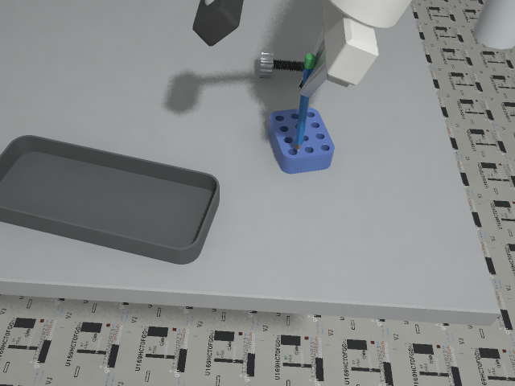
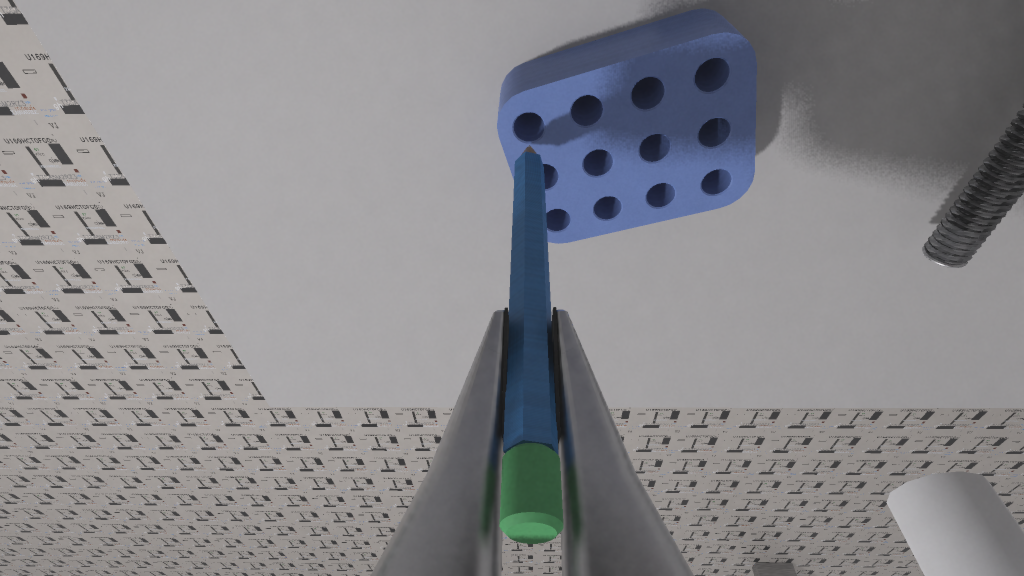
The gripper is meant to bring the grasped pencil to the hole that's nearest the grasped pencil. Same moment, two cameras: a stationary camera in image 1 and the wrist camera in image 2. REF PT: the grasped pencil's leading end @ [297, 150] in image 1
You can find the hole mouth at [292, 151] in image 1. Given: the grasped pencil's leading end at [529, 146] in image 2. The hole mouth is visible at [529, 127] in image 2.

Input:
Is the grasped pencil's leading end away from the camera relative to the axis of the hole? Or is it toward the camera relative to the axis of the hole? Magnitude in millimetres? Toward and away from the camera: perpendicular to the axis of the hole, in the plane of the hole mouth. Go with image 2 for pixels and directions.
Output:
6 mm away

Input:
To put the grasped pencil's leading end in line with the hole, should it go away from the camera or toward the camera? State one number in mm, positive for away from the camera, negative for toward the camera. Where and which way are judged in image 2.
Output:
-6

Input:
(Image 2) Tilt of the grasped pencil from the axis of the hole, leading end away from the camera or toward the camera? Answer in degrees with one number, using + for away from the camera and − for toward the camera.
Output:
1

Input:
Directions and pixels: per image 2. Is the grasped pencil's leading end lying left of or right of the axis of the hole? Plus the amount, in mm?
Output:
0 mm
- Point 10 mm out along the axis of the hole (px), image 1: [293, 145]
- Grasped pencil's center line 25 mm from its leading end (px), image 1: [300, 134]
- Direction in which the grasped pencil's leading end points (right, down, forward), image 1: [-0.02, 0.65, 0.76]
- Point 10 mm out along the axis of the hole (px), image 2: [529, 142]
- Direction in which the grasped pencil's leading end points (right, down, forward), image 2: [0.02, -0.66, 0.75]
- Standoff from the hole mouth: 2 mm
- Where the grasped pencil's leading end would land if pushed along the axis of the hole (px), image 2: [529, 144]
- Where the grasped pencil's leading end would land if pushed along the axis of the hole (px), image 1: [297, 151]
